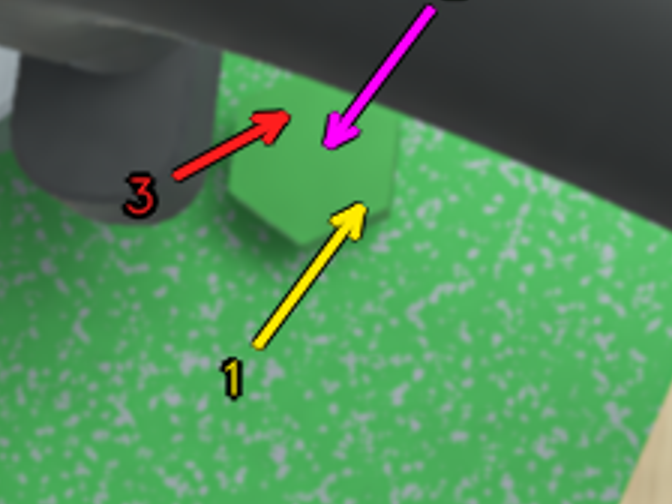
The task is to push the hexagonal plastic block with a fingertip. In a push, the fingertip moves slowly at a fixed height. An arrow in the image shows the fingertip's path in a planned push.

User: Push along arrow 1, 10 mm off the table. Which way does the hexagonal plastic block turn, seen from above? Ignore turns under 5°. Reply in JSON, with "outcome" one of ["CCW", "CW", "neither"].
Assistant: {"outcome": "CCW"}
